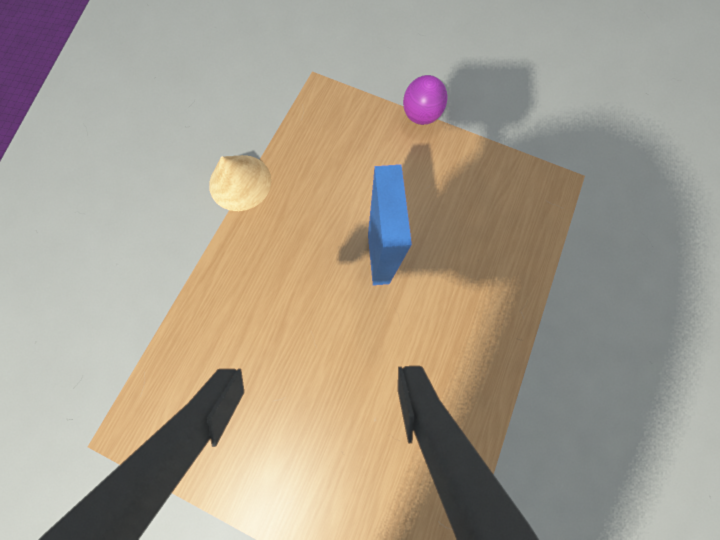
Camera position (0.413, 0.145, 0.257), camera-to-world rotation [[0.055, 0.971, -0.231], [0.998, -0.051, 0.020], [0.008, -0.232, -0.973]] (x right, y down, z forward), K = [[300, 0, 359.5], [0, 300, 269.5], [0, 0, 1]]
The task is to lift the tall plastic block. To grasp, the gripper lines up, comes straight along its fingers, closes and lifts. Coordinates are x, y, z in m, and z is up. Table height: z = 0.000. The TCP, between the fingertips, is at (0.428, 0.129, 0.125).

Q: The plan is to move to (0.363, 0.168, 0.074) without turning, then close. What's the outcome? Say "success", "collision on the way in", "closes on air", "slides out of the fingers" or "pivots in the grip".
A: success

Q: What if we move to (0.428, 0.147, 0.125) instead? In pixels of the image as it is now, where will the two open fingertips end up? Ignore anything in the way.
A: (285, 377) and (439, 375)

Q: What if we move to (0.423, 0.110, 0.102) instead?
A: (222, 365) and (352, 363)

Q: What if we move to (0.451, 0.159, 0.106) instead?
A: (321, 423) and (460, 421)

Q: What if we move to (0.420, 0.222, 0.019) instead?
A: (415, 345) and (497, 344)

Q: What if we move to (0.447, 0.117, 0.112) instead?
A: (225, 423) and (369, 420)

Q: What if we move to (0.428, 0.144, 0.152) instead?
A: (256, 388) and (451, 385)

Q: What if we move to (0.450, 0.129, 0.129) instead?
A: (237, 443) and (403, 440)

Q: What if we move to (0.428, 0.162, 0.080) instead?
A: (332, 366) and (445, 365)
